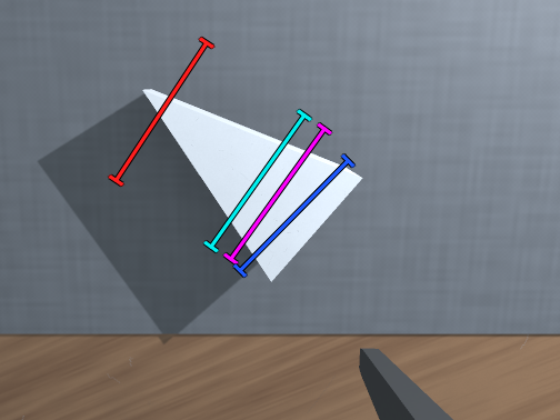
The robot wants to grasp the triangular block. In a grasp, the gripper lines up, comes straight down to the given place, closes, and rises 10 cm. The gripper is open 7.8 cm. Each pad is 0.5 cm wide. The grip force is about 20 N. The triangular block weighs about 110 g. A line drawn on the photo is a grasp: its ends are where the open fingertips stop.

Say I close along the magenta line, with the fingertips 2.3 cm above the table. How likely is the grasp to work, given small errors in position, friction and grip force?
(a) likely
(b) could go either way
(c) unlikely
a
